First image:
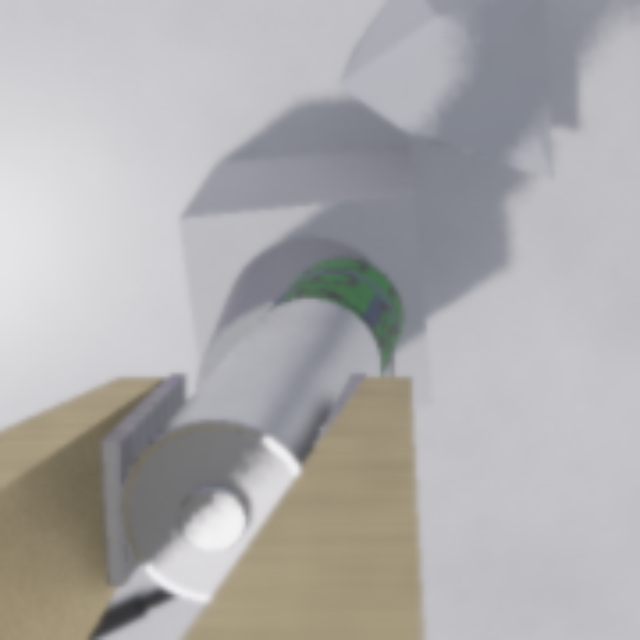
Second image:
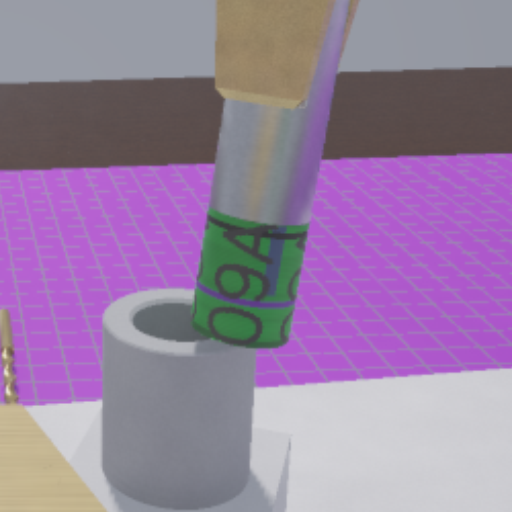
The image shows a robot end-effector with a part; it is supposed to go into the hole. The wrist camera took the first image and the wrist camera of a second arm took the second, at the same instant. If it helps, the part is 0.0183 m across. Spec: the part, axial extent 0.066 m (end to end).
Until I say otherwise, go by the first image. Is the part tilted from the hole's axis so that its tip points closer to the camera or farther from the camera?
Farther
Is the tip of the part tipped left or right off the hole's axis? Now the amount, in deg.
Right, 9°
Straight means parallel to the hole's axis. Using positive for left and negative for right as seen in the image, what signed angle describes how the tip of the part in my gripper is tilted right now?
-9°
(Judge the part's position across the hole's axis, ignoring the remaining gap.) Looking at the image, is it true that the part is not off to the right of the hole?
No
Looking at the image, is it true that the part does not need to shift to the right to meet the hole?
Yes
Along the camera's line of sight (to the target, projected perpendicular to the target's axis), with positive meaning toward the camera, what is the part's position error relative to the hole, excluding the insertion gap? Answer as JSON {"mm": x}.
{"mm": 14.8}
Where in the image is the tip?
[344, 315]
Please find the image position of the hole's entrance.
[296, 392]
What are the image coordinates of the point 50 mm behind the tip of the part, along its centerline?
[258, 448]
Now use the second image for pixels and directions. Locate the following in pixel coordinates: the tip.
[238, 331]
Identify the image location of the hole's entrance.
[179, 318]
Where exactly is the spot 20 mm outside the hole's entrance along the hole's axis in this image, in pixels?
[182, 225]
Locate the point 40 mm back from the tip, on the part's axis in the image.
[273, 122]
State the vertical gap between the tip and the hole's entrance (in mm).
3.4 mm
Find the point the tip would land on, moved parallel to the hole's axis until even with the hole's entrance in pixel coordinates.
[237, 348]
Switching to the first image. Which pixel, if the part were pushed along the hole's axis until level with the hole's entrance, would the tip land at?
[344, 307]
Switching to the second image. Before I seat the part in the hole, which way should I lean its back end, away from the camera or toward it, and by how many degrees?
Toward the camera, by 7 degrees.
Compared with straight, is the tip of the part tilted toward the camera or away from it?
The tip is tilted 7° toward the camera.
